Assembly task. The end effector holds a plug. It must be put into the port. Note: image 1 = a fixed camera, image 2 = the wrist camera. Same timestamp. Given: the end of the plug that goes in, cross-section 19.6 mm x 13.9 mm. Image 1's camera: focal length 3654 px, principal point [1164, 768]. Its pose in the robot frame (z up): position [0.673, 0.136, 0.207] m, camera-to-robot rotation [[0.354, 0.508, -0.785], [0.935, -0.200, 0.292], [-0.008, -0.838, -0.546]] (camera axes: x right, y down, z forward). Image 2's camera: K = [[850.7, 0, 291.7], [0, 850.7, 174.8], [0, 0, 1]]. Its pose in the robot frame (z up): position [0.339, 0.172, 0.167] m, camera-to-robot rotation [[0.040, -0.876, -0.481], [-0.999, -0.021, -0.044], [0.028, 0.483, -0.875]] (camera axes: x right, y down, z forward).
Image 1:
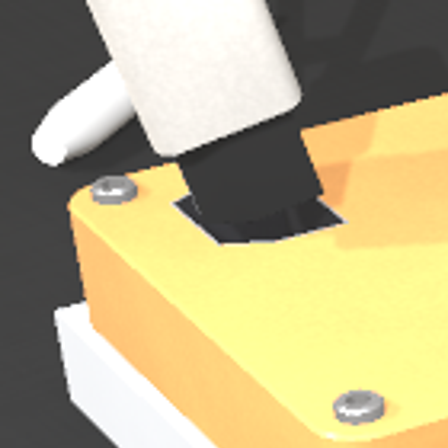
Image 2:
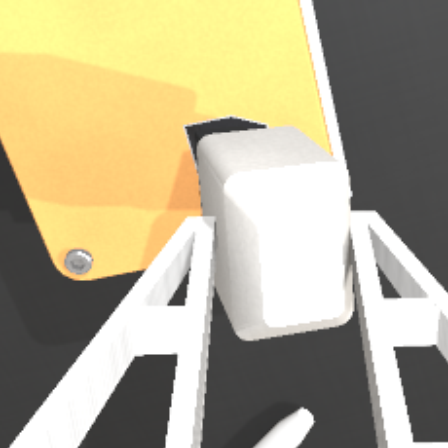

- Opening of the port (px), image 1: [253, 208]
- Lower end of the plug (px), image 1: [246, 170]
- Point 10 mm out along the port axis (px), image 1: [241, 129]
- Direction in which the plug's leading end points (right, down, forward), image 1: [0.13, 0.63, 0.76]
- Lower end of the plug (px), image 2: [237, 179]
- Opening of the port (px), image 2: [237, 166]
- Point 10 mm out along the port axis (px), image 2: [235, 193]
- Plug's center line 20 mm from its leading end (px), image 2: [261, 212]
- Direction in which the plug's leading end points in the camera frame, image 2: [-0.26, -0.26, 0.93]
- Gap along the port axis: 4.9 mm
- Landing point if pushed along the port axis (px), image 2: [237, 166]
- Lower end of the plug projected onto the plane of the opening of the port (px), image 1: [252, 209]
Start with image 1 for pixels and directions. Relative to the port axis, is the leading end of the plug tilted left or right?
Right
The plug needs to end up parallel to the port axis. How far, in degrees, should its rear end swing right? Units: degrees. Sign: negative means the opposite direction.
11
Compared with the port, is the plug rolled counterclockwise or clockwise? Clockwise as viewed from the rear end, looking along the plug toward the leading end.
Clockwise
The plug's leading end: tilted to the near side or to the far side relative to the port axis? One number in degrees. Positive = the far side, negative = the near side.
15
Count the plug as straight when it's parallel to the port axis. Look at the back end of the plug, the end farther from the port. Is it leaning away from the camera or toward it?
Toward it
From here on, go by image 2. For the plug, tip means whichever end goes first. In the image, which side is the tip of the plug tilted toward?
Left
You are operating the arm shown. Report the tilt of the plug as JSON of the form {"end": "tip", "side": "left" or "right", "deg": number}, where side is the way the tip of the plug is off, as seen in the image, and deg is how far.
{"end": "tip", "side": "left", "deg": 12}
